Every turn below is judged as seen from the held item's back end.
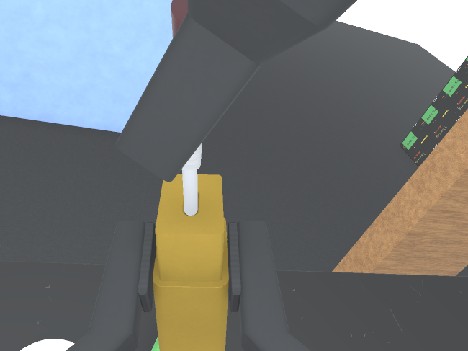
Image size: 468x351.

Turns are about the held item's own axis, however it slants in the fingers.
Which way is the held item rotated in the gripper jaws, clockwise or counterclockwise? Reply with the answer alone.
Counterclockwise

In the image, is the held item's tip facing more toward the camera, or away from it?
Away
